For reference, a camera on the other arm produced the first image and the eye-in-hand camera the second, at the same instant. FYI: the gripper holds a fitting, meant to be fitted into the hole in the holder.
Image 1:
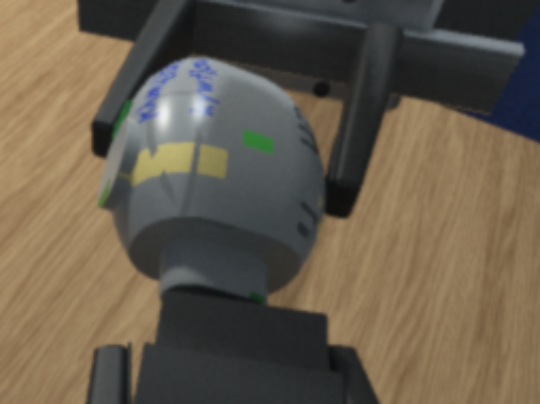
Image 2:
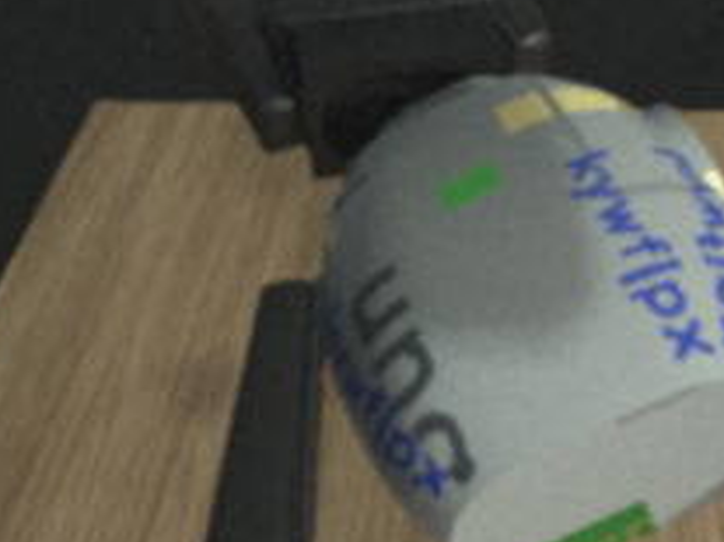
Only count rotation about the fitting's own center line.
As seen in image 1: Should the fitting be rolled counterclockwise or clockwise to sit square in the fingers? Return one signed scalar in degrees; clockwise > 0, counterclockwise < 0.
-22
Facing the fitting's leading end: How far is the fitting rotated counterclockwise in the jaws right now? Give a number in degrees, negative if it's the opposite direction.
-22
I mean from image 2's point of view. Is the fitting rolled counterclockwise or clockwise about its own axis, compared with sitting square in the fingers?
counterclockwise
